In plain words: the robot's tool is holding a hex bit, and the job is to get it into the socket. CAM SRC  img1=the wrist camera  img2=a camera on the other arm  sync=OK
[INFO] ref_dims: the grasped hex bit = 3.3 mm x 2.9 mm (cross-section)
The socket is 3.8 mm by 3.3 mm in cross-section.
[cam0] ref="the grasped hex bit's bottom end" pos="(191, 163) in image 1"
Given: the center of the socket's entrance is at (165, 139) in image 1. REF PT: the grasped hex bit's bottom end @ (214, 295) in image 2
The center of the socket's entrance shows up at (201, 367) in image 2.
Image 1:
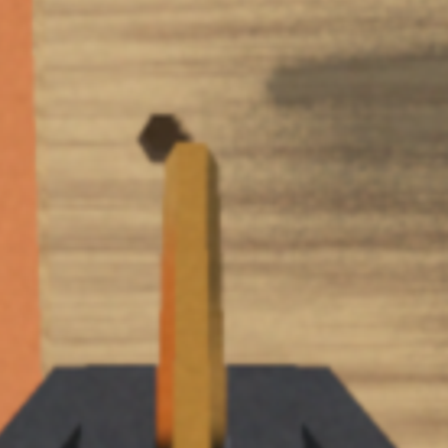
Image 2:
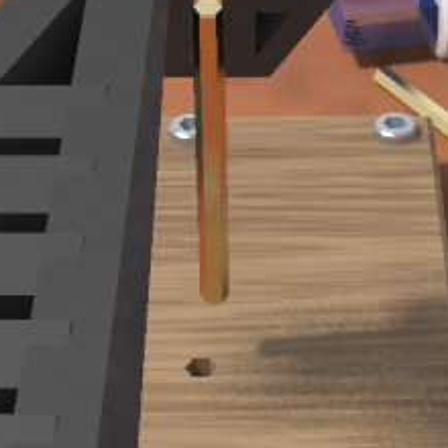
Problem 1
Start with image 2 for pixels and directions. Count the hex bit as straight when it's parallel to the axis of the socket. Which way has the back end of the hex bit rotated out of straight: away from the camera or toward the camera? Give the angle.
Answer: Toward the camera, 9.1°
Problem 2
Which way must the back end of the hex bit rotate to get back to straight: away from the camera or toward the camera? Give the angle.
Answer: Away from the camera, 9.1°
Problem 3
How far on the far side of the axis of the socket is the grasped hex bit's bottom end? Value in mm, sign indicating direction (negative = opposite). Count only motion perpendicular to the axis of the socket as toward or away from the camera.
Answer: 0.7
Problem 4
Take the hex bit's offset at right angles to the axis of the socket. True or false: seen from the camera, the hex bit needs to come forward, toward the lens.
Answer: True
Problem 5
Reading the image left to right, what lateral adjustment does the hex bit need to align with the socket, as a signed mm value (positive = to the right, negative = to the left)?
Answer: -1.8 mm
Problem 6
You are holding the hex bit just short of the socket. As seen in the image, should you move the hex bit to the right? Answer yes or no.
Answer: No
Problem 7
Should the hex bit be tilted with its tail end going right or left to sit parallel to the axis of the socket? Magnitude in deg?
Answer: 0.0°
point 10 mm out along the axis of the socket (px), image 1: (162, 176)
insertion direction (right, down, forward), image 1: [0.01, -0.36, 0.93]
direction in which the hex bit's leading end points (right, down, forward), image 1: [0.00, -0.50, 0.86]
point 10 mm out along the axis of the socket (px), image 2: (199, 298)
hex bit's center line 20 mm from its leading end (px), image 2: (211, 166)
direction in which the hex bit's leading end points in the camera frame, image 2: [-0.02, 0.78, 0.62]
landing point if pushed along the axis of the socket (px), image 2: (216, 363)
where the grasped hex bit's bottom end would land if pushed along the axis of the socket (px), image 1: (192, 127)
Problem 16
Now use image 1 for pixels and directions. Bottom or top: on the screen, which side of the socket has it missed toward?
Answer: top
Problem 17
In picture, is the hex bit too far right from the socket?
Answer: Yes
